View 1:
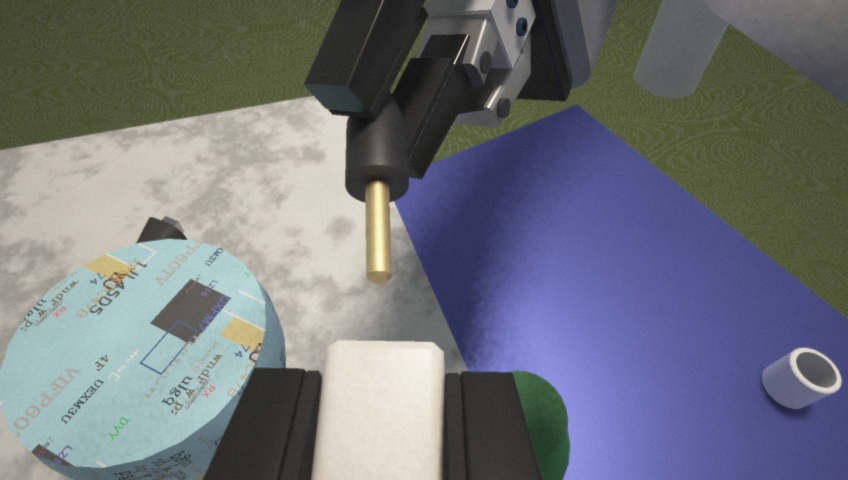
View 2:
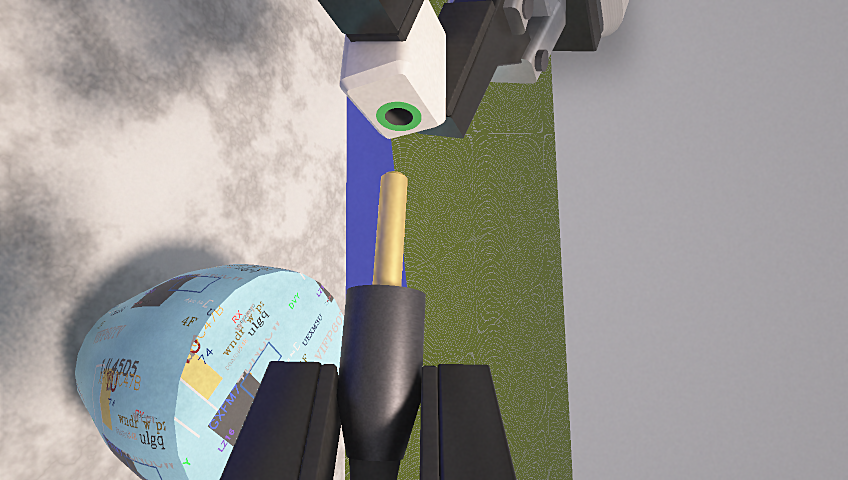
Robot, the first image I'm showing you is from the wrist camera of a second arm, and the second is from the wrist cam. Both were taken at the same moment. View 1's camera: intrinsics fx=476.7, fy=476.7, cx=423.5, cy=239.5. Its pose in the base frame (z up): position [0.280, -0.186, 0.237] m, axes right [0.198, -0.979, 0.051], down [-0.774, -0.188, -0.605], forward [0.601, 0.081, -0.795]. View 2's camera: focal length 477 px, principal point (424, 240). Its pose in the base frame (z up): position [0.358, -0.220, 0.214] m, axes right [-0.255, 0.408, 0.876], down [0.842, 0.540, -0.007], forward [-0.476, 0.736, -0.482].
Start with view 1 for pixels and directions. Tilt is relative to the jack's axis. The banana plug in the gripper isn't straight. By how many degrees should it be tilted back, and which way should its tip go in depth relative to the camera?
4°, tip away from the camera

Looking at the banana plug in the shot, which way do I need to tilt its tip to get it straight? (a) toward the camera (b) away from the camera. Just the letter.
b

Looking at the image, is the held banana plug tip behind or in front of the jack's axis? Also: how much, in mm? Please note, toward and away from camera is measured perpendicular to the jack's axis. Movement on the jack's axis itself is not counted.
0 mm

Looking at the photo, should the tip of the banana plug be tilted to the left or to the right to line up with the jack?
To the left.

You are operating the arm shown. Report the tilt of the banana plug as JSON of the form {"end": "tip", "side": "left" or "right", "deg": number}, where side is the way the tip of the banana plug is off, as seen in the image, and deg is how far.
{"end": "tip", "side": "right", "deg": 4}

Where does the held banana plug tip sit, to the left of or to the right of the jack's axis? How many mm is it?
0 mm

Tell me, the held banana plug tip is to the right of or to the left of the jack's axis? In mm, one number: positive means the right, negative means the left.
0
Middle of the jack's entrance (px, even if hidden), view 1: (373, 350)
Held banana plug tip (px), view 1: (379, 280)
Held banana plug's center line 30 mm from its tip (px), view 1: (376, 133)
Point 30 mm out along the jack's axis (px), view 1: (385, 174)
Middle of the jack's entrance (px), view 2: (398, 116)
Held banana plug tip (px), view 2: (394, 175)
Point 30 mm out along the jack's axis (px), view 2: (389, 298)
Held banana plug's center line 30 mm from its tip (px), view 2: (380, 384)
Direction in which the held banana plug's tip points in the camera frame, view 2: [0.04, -0.95, 0.31]
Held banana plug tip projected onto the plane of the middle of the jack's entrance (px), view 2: (397, 116)
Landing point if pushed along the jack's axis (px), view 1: (374, 351)
